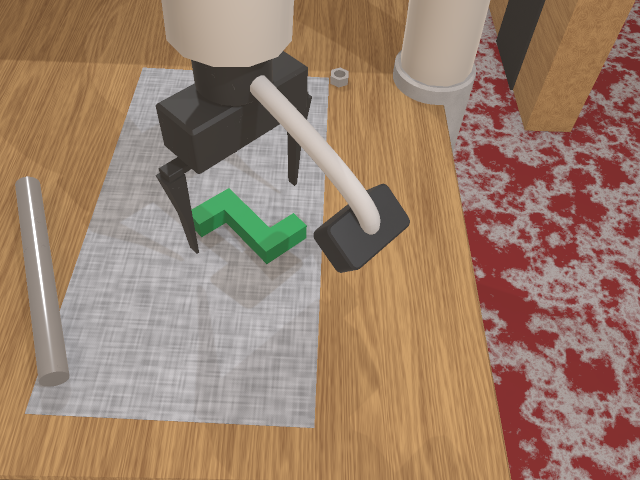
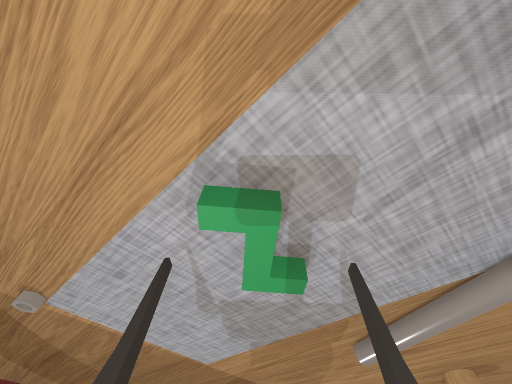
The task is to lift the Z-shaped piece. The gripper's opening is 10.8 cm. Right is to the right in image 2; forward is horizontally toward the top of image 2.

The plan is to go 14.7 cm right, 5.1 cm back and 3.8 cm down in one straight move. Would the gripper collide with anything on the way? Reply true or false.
true
